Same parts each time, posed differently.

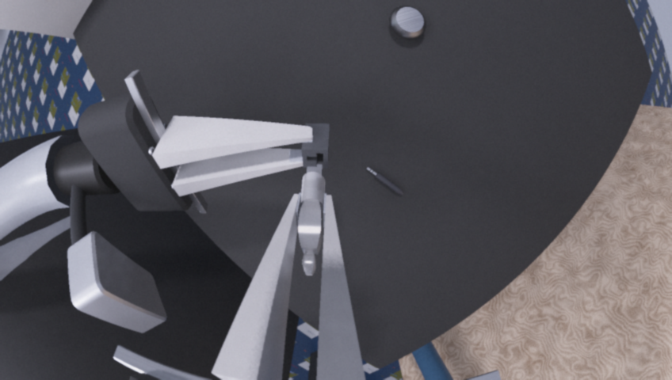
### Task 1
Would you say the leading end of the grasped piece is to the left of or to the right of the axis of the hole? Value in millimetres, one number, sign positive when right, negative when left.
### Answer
0.3

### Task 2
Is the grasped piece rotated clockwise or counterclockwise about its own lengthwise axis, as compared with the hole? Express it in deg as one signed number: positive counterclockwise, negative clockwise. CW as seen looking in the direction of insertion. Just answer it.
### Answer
0

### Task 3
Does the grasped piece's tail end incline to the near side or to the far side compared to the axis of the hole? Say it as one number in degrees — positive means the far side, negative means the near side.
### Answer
11
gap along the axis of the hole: 7.2 mm

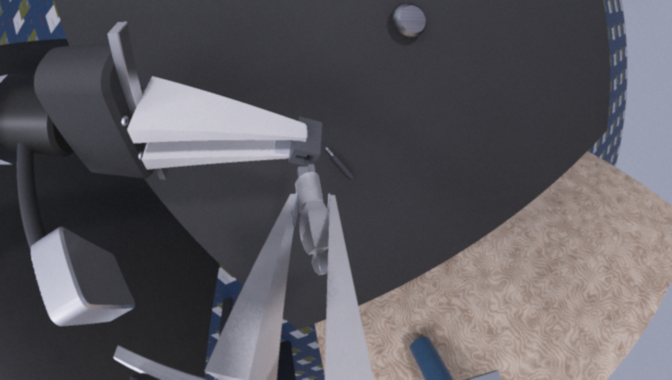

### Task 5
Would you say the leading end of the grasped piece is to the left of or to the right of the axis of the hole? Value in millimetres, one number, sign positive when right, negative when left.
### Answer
1.1

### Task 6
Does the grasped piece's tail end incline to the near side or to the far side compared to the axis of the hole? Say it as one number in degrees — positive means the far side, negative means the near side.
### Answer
1
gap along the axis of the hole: 6.7 mm

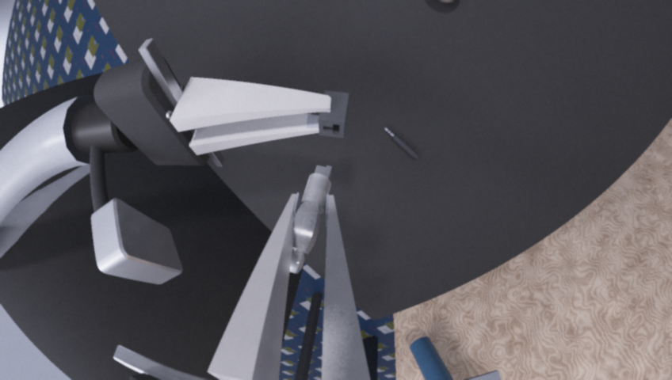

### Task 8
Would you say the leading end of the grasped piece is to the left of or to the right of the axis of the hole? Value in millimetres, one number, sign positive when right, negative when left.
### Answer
-0.1

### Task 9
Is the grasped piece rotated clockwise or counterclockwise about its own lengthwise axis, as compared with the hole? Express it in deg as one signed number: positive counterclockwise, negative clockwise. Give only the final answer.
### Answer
0

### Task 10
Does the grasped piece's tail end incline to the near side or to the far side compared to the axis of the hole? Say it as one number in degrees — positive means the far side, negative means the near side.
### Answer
3
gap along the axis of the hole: 23.5 mm

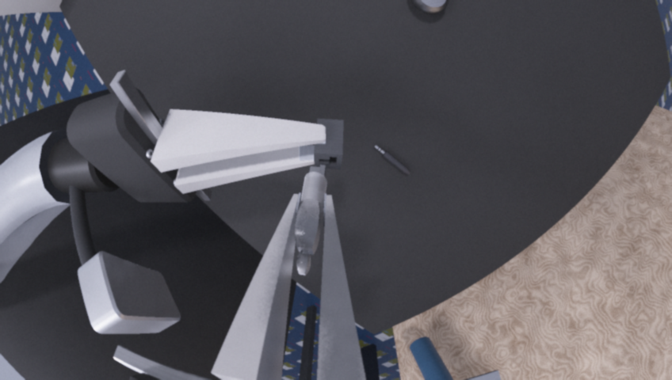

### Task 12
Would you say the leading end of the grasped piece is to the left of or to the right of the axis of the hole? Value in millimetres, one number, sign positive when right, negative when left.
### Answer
-5.0
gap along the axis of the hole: 1.2 mm
